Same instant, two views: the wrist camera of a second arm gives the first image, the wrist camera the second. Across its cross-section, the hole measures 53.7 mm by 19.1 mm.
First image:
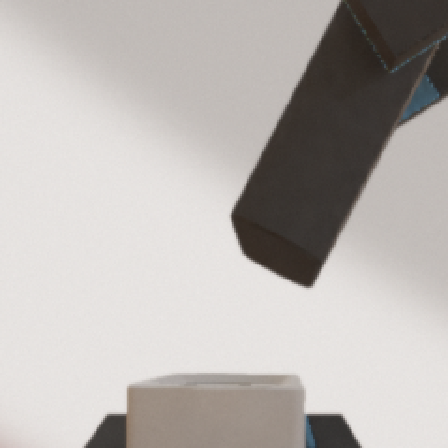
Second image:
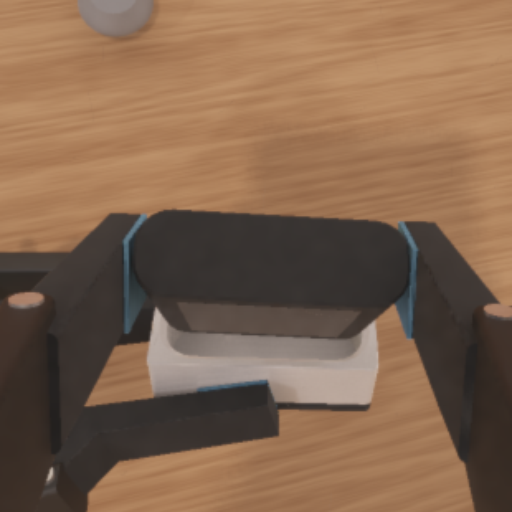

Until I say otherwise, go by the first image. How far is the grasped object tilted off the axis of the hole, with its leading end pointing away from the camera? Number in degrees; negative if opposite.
-1

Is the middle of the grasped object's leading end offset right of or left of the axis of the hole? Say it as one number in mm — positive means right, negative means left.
8.2

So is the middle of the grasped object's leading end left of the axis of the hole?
no

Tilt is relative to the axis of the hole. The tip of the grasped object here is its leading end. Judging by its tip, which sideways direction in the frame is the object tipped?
Left

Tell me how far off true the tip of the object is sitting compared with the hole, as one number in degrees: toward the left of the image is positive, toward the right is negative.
27°

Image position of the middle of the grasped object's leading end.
(274, 258)

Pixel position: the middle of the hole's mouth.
(227, 378)

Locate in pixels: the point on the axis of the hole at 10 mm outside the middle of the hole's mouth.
(228, 322)

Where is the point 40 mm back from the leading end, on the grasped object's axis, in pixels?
(378, 59)

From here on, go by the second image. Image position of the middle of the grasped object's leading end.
(266, 302)

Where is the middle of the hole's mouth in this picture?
(265, 324)

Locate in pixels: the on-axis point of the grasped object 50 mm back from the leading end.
(272, 261)

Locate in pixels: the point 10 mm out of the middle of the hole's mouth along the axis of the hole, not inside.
(265, 302)

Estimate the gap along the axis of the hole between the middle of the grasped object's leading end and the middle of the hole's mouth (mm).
21.5 mm

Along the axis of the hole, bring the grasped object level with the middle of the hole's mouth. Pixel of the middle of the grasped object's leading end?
(265, 350)

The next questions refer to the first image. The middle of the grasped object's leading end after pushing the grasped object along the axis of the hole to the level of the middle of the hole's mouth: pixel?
(273, 378)

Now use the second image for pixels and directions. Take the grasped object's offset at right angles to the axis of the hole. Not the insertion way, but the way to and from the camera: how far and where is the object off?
8.2 mm too close to the camera

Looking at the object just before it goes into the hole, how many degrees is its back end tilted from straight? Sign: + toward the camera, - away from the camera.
+27°

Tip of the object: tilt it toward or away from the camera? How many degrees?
Toward, 27°
